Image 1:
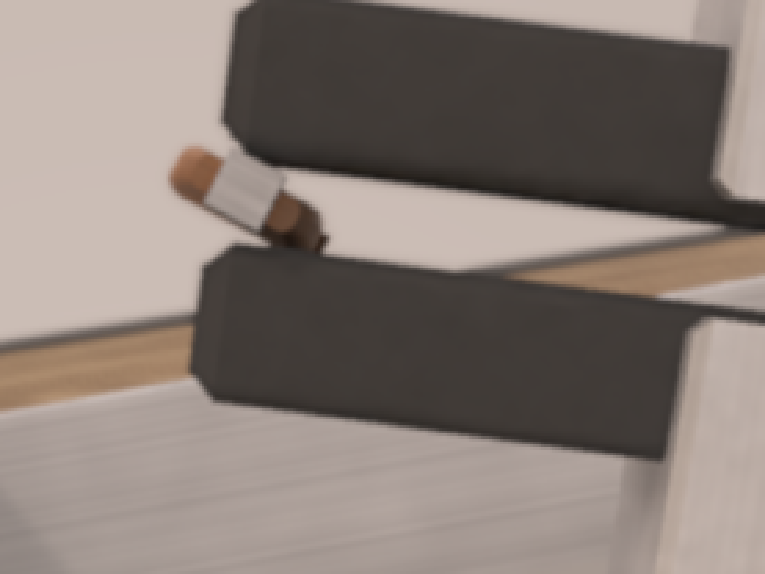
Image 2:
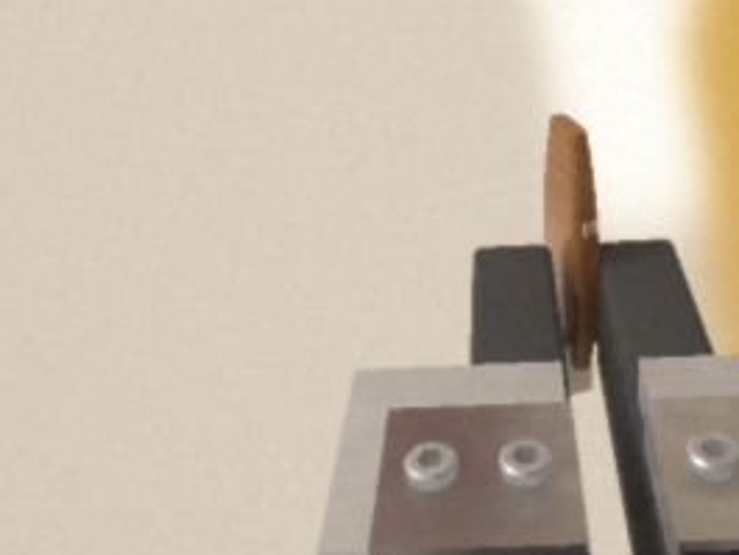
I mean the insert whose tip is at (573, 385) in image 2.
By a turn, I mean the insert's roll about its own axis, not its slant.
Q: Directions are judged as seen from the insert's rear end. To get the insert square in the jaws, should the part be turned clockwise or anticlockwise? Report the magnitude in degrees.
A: clockwise, 20°
